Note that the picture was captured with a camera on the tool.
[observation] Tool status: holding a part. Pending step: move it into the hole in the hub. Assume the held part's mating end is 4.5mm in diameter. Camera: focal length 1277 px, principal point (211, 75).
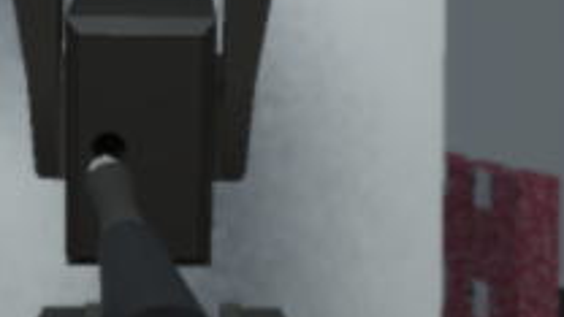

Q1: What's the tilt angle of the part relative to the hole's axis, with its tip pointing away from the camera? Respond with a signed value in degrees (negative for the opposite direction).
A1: 2

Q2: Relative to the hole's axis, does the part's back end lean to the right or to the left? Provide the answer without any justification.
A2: right

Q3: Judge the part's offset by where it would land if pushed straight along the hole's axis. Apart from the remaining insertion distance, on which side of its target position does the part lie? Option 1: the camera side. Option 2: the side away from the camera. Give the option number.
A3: 1

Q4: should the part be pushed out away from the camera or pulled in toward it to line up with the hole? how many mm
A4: pushed out away from the camera, 3.1 mm

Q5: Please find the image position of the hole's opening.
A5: (109, 149)

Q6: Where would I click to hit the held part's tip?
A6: (104, 171)

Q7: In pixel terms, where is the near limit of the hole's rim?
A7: (111, 133)

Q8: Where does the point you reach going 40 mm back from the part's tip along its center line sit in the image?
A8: (138, 281)

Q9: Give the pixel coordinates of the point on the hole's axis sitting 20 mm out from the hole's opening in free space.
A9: (102, 190)

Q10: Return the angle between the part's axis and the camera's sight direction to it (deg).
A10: 18°

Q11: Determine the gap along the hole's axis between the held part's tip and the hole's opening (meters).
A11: 0.0211 m

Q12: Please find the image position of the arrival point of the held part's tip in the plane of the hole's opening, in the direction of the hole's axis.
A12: (111, 129)
